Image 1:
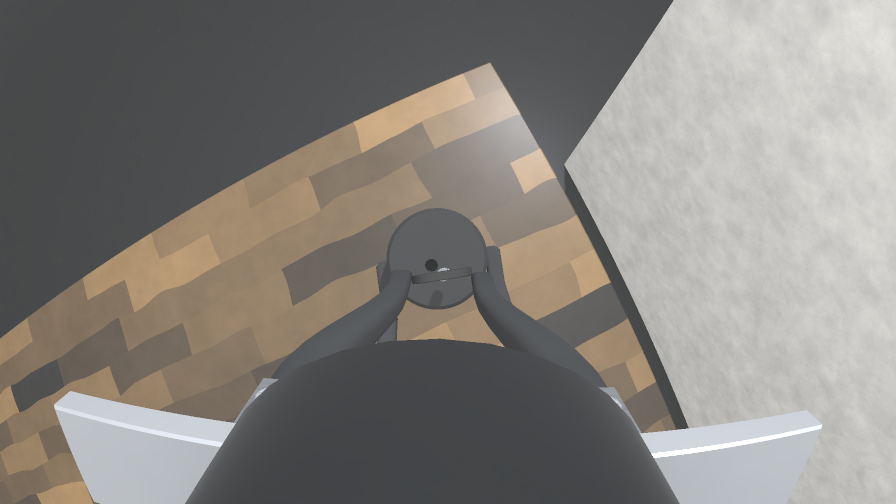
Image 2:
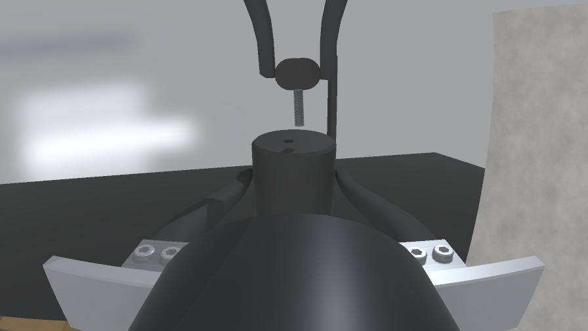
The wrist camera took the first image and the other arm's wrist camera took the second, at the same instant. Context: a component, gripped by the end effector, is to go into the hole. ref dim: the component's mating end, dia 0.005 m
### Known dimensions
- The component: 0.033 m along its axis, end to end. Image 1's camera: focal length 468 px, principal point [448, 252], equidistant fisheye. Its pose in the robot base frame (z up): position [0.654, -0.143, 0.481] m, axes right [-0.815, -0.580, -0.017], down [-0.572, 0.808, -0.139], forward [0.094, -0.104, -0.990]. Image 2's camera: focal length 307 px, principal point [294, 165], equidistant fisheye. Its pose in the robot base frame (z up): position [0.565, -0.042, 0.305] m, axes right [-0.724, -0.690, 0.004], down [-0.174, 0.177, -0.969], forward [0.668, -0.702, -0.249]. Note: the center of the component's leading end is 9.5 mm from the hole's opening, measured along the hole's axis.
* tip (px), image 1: [445, 273]
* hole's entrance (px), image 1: [431, 265]
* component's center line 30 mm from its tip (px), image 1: [440, 275]
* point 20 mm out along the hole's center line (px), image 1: [429, 266]
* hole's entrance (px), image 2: [288, 141]
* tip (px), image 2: [299, 125]
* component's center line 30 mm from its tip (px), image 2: [297, 65]
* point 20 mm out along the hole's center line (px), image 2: [288, 103]
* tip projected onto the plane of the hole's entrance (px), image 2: [299, 143]
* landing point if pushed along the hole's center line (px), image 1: [445, 272]
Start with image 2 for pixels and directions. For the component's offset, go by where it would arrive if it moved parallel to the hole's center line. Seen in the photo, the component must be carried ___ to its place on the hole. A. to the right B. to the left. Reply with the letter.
B
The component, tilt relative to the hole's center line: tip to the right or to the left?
right
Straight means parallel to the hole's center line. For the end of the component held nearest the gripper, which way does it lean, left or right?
left
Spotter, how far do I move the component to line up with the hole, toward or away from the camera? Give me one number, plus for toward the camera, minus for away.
-4 mm
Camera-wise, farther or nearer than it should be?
Nearer
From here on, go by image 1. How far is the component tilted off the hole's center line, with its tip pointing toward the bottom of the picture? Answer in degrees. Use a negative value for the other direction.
+0.7
